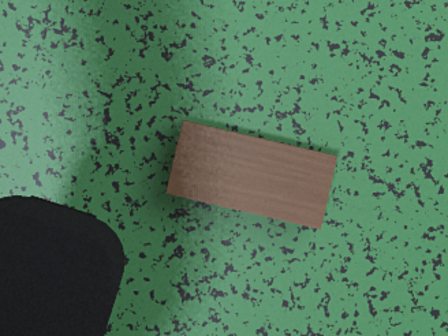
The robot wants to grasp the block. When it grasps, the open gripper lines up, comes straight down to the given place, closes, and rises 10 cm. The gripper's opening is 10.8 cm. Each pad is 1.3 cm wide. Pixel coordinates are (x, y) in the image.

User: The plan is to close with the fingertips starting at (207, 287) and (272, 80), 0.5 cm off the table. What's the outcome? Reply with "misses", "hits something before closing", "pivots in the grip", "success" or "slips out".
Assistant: success
